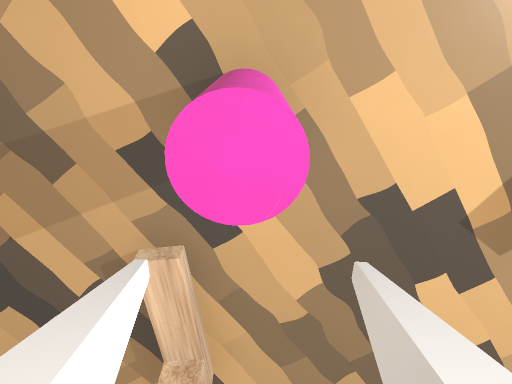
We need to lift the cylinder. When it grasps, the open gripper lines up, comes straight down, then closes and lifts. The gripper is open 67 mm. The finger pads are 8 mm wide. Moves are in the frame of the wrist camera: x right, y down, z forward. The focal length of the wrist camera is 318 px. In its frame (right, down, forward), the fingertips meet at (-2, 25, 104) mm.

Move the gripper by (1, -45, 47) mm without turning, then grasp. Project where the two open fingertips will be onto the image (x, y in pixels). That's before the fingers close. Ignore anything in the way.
(184, 148) and (325, 150)

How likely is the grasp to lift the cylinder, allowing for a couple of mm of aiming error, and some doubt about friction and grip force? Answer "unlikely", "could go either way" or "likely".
likely
